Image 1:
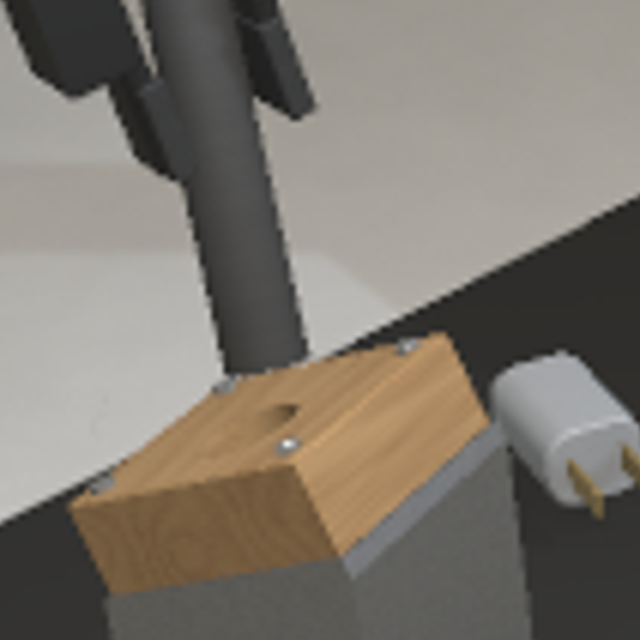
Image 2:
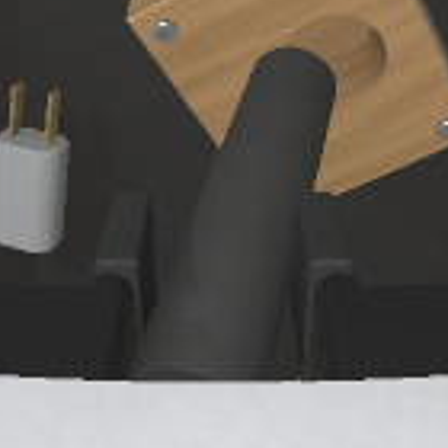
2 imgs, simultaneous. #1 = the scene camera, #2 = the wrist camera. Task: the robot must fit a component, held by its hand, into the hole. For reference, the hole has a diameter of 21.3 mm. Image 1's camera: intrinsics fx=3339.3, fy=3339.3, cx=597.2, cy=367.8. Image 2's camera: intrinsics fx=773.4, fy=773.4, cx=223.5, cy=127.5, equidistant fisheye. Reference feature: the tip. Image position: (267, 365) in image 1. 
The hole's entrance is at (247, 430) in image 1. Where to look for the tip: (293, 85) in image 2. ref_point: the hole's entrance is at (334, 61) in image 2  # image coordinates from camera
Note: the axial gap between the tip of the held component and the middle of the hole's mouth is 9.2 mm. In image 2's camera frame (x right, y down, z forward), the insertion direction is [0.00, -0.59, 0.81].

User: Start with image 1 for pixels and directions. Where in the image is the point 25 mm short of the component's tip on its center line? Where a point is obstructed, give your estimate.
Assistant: (238, 237)
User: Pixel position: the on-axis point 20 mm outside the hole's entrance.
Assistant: (201, 338)
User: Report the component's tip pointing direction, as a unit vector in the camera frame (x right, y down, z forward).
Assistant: [0.20, 0.96, 0.18]
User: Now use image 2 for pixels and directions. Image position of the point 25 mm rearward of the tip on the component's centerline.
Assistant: (267, 166)
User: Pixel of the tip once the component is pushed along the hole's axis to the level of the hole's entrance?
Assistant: (289, 60)
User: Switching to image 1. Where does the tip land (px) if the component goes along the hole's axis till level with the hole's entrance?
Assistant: (288, 407)
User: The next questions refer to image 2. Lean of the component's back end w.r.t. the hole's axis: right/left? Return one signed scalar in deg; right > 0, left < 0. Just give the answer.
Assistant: -14
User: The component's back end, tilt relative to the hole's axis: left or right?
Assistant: Left
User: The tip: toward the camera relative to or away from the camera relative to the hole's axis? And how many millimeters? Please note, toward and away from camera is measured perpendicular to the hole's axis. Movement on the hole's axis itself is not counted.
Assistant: Toward, 2 mm
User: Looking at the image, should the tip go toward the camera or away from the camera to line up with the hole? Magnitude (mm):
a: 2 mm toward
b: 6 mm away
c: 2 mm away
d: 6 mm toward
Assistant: c
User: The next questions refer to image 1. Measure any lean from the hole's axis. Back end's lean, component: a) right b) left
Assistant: a
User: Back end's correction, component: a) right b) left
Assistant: b
